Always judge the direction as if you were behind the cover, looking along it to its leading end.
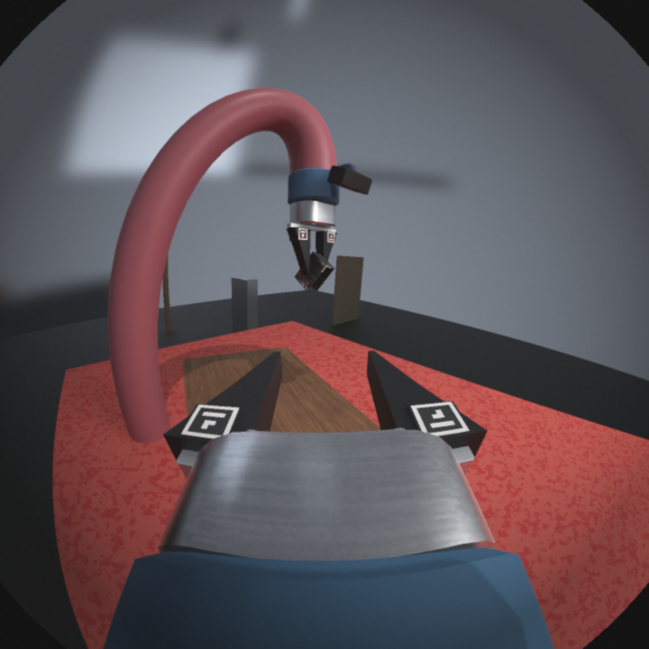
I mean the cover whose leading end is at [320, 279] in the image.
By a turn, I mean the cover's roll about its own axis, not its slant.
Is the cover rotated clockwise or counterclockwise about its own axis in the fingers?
Counterclockwise
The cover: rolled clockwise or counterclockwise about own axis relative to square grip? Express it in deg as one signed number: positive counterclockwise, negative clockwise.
14
